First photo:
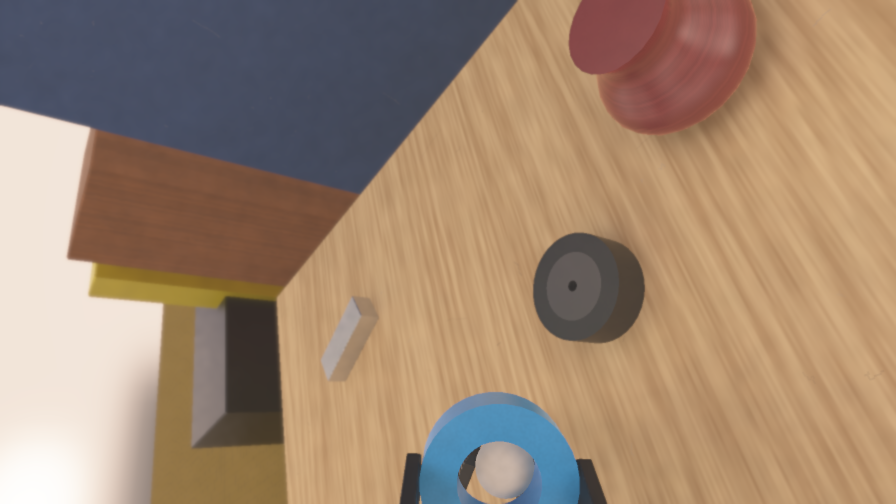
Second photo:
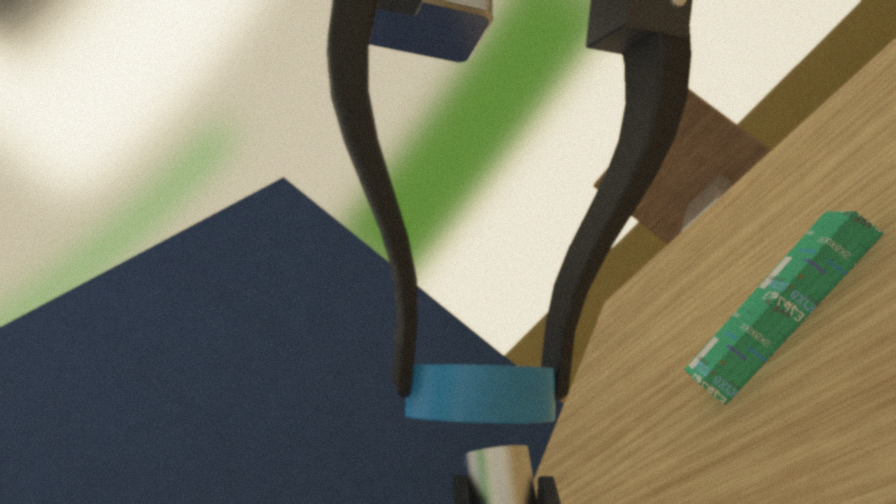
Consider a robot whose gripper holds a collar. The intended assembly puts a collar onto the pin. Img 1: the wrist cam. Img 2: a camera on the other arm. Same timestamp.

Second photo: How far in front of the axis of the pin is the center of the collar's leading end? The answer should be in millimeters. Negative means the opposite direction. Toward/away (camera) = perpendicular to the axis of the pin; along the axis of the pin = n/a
-0.2
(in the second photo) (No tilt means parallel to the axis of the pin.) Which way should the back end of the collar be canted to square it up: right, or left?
It should be canted left.
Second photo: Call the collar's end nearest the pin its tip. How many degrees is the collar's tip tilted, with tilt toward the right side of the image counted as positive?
-9°
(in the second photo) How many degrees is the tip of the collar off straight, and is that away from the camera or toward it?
13°, away from the camera
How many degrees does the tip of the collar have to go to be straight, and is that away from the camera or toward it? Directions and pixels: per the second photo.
13°, toward the camera
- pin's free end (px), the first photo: (504, 466)
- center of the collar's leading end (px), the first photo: (495, 465)
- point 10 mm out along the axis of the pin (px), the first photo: (505, 470)
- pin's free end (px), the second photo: (495, 451)
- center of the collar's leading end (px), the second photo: (479, 418)
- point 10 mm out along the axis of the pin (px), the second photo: (489, 408)
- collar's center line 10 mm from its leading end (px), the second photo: (480, 376)
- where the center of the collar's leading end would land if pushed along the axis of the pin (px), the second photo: (484, 452)
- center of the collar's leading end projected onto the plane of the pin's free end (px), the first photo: (495, 462)
